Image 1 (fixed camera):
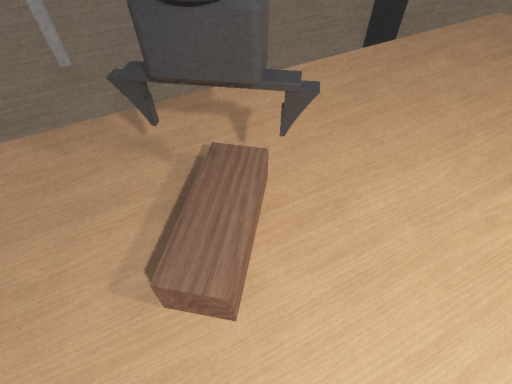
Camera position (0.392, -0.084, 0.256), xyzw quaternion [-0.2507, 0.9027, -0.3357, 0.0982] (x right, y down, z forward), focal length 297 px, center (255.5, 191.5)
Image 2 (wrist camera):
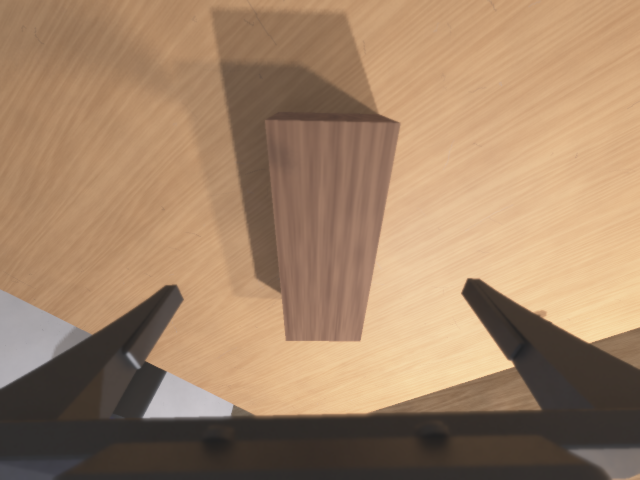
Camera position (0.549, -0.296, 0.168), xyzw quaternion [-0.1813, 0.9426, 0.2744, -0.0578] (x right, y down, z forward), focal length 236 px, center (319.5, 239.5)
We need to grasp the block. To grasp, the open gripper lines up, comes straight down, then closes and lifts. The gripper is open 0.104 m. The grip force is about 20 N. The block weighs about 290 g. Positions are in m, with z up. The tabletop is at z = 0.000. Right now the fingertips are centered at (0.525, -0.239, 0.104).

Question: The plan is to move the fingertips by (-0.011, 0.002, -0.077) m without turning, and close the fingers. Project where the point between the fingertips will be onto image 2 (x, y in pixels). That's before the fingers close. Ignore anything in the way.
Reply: (334, 211)

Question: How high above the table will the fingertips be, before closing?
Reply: 0.027 m

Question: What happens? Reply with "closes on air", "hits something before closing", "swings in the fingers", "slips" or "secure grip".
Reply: secure grip

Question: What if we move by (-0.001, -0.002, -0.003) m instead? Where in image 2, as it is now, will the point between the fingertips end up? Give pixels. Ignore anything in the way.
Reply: (327, 279)

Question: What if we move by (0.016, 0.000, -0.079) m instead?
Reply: (296, 193)

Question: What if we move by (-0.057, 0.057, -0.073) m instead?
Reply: (359, 291)

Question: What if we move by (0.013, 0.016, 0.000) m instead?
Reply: (276, 308)
